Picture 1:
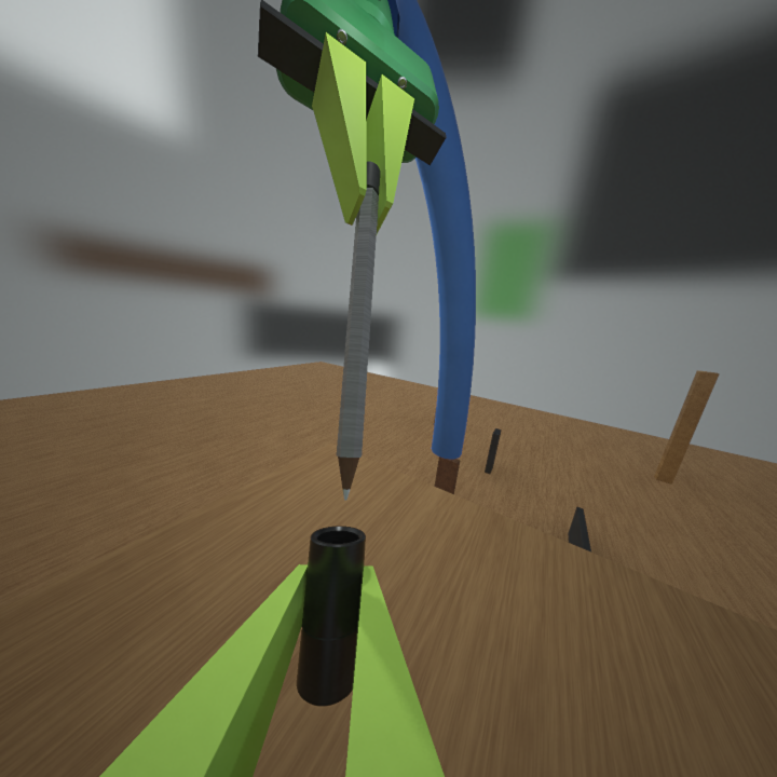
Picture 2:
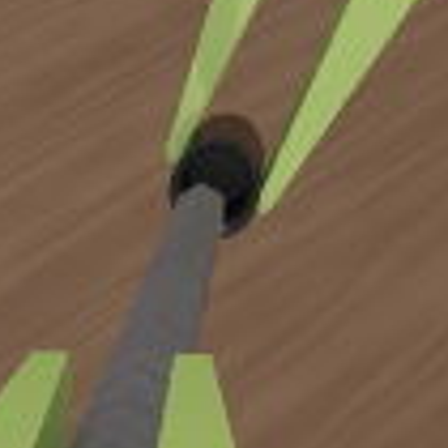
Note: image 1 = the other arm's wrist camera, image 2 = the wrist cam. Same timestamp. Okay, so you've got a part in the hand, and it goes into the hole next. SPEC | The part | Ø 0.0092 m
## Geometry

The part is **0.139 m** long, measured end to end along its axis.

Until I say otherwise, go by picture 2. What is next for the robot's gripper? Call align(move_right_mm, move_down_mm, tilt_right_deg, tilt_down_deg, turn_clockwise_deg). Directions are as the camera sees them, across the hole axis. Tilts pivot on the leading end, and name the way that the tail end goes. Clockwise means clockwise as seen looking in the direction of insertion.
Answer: align(1.1, 1.2, 0, 0, 0)
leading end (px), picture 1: (345, 500)
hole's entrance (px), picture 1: (338, 534)
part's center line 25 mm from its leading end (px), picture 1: (351, 427)
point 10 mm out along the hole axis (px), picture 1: (341, 503)
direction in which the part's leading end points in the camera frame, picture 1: [-0.05, 0.98, -0.19]
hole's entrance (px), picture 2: (215, 188)
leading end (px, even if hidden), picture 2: (206, 193)
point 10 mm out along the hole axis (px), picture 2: (212, 199)
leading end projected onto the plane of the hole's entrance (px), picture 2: (209, 182)
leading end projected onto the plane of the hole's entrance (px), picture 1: (342, 535)

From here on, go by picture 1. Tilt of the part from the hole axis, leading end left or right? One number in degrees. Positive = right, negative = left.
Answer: 0

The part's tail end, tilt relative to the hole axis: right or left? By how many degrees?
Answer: 0°
